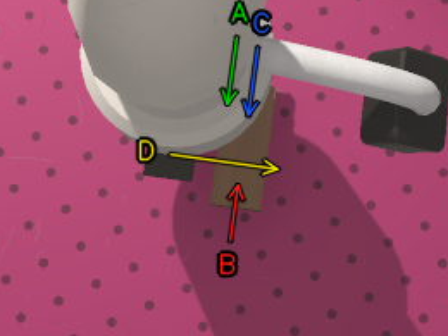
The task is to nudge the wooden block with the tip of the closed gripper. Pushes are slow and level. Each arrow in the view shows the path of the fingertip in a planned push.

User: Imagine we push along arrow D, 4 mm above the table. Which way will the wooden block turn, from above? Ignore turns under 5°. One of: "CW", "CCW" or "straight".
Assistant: CCW
